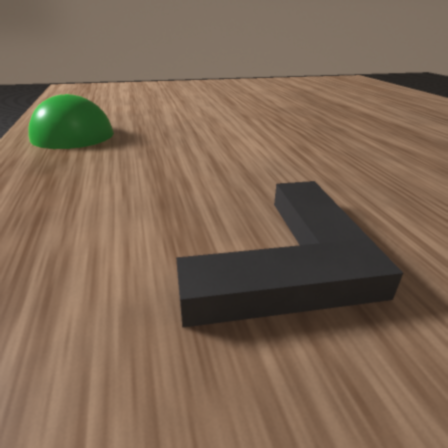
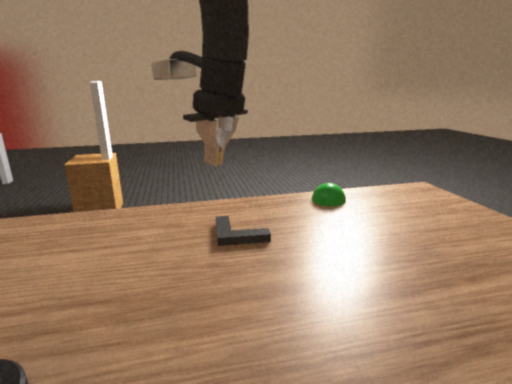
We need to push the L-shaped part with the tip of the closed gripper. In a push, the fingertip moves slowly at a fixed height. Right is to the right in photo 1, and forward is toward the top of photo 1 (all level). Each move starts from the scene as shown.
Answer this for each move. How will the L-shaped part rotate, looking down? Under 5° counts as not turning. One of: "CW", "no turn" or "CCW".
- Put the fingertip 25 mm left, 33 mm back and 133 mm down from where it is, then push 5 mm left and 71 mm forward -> CCW
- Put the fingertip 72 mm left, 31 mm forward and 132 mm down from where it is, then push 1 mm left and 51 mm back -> CCW
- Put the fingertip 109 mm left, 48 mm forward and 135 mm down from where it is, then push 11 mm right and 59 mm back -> CCW
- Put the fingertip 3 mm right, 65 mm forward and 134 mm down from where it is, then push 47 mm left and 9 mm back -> CCW
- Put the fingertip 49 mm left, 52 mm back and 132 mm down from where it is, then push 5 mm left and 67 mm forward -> no turn
